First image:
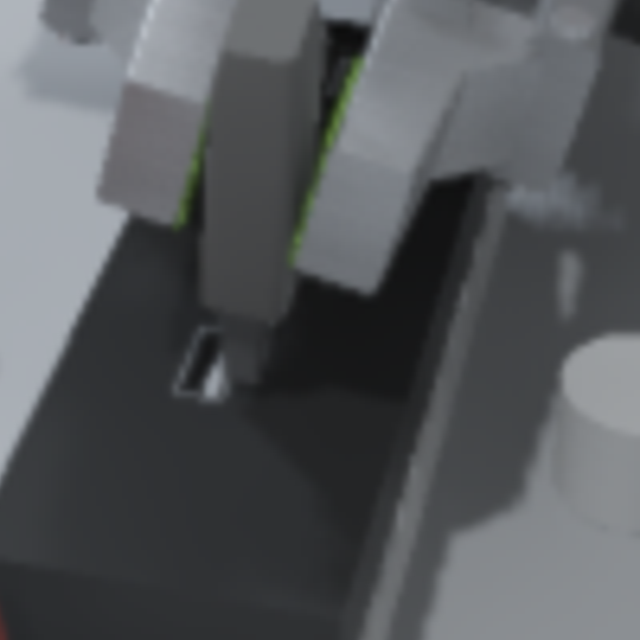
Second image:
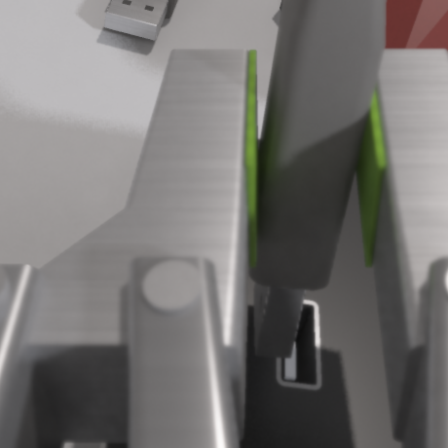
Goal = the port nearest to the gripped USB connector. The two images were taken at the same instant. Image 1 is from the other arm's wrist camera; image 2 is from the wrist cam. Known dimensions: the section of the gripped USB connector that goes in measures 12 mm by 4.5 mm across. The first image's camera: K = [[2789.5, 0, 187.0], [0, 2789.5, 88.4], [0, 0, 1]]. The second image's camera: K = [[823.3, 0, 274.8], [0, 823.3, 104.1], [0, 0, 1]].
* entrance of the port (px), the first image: [211, 362]
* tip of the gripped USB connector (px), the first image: [251, 341]
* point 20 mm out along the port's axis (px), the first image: [212, 214]
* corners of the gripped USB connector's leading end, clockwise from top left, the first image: [244, 298], [283, 306], [259, 386], [219, 378]
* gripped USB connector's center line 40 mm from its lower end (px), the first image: [266, 83]
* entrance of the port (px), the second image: [298, 341]
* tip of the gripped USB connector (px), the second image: [271, 323]
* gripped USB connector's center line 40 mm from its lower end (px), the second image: [327, 42]
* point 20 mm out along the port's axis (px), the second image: [340, 247]
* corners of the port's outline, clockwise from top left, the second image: [281, 300], [314, 305], [317, 386], [281, 381]
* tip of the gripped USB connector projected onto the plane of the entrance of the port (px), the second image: [265, 338]
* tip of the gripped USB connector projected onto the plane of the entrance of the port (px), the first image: [251, 367]

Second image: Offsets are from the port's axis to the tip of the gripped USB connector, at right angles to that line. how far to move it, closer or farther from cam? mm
farther, 1.7 mm

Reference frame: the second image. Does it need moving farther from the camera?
Yes.

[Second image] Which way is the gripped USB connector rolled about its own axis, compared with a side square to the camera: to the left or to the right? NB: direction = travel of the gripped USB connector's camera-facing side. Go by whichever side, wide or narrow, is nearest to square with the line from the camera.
right

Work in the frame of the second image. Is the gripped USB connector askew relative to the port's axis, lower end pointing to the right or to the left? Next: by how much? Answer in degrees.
right, 8°

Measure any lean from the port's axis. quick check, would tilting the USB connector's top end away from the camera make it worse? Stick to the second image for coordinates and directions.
yes
